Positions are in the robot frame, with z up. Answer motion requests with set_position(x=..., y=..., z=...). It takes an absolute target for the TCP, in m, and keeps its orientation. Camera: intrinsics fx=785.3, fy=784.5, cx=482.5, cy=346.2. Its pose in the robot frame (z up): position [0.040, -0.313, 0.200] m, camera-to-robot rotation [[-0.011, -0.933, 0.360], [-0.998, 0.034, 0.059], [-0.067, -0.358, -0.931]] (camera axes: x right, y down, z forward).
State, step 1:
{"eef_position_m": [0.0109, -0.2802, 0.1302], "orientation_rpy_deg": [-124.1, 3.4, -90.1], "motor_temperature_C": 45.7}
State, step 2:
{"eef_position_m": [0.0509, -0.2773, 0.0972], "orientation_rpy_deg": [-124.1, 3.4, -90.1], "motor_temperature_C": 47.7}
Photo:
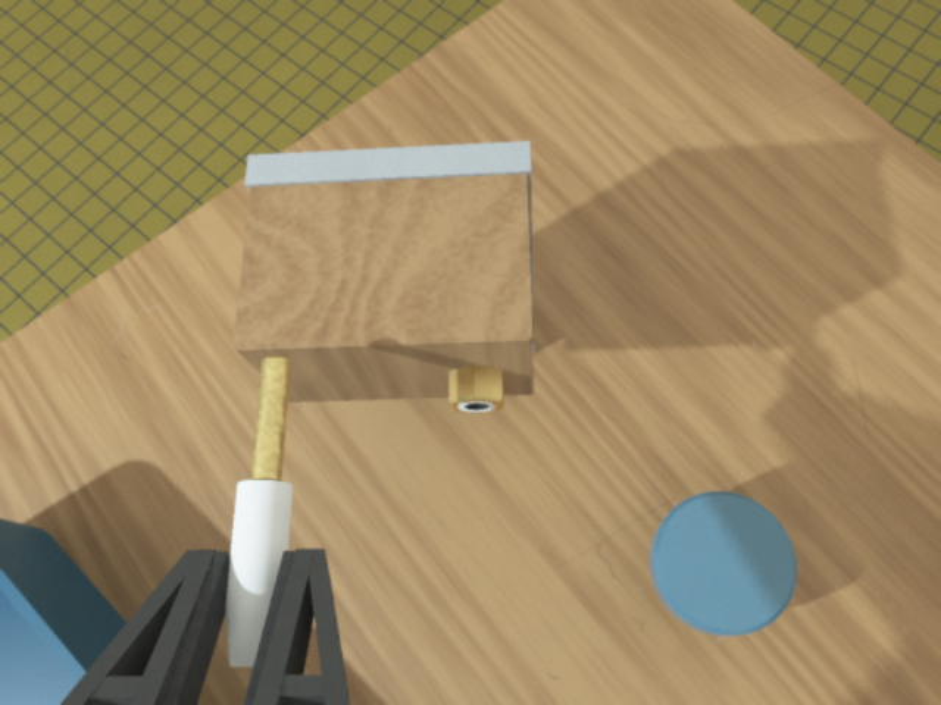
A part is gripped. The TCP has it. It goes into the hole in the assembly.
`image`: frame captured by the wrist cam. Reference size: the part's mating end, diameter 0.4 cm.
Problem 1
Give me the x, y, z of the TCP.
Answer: [0.0509, -0.2773, 0.0972]
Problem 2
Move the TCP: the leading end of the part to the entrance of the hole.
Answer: set_position(x=0.0510, y=-0.3036, z=0.0701)
